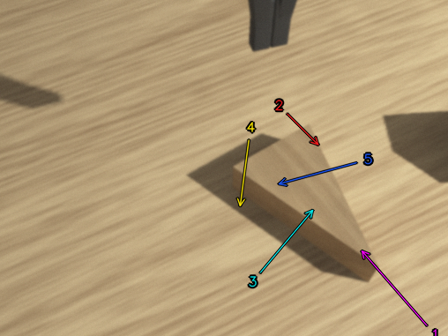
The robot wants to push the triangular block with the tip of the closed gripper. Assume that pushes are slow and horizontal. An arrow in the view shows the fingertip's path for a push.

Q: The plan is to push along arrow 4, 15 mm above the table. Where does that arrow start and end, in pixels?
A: From [248, 139] to [240, 205]

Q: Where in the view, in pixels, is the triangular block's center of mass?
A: [302, 192]

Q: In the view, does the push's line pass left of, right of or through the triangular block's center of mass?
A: Left of it

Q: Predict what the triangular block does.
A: It slides, and turns counterclockwise by about 35° (seen from above).
